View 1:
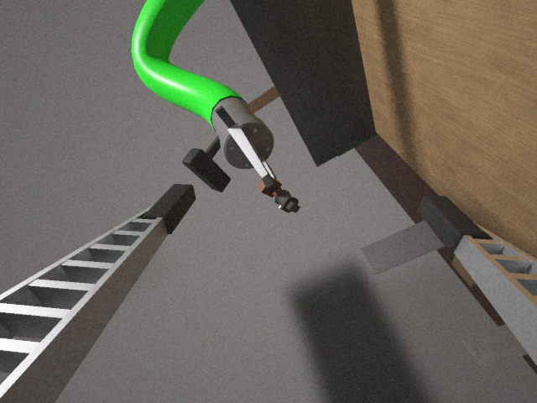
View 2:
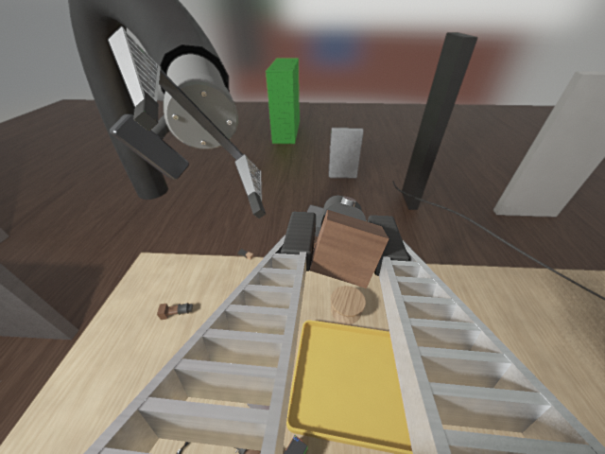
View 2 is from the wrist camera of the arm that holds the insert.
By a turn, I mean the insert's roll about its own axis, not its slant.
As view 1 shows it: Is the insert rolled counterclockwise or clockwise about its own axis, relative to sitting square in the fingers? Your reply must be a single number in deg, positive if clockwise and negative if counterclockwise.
-15
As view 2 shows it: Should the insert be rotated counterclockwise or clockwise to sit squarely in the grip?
counterclockwise
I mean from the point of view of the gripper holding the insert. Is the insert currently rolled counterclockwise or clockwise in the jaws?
clockwise
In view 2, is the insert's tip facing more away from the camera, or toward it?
away
